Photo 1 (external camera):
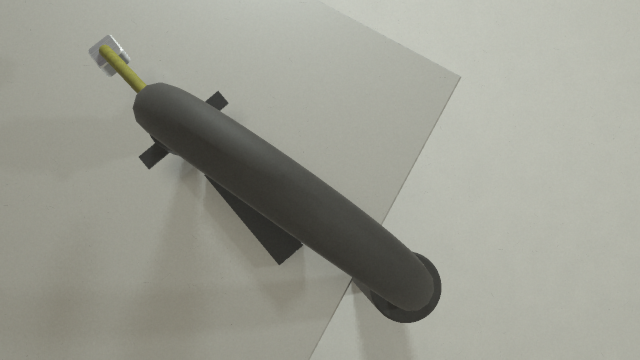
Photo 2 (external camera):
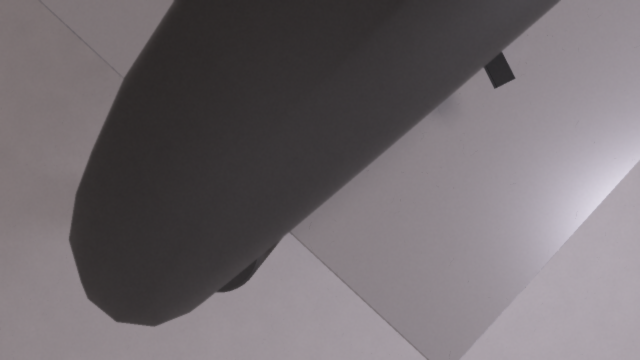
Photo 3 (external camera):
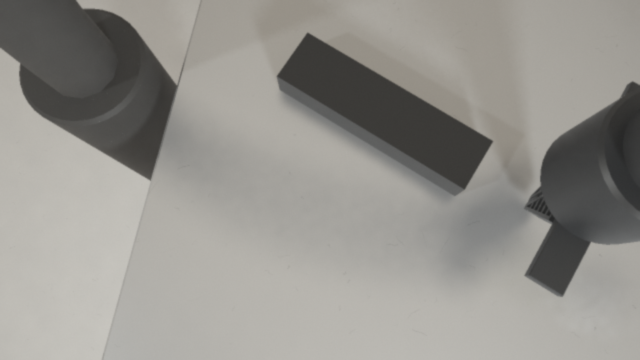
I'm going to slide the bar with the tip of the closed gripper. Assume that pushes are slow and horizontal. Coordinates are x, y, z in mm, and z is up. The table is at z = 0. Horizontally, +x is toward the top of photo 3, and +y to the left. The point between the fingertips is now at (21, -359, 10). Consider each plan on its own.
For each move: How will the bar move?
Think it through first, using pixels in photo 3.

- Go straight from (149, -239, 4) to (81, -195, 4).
Center of mass: (381, 114)
Path: (354, 37) to (294, 125)
Looking along the push, its line passes 48 mm right of the center of mass.
Pushing on the right turns it counterclockwise.
Answer: It slides, and turns counterclockwise by about 45° (seen from above).

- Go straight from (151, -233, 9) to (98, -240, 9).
Center of mass: (381, 114)
Path: (345, 31) to (356, 100)
Looking along the push, its line passes 15 mm right of the center of mass.
Pushing on the right turns it counterclockwise.
Answer: It slides, and turns counterclockwise by about 20° (seen from above).

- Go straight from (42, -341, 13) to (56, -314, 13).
Center of mass: (381, 114)
Path: (508, 176) to (465, 155)
The line of the push goes through the center of mass.
That leaves almost no lever to turn it.
Answer: It slides along with almost no turn.

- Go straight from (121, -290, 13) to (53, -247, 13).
Center of mass: (381, 114)
Path: (427, 68) to (368, 160)
Looking along the push, its line passes 10 mm left of the center of mass.
Pushing on the left turns it clockwise.
Answer: It slides, and turns clockwise by about 35° (seen from above).

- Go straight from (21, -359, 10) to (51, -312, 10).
Center of mass: (381, 114)
Path: (535, 206) to (462, 163)
The line of the push goes through the center of mass.
That leaves almost no lever to turn it.
Answer: It slides along with almost no turn.
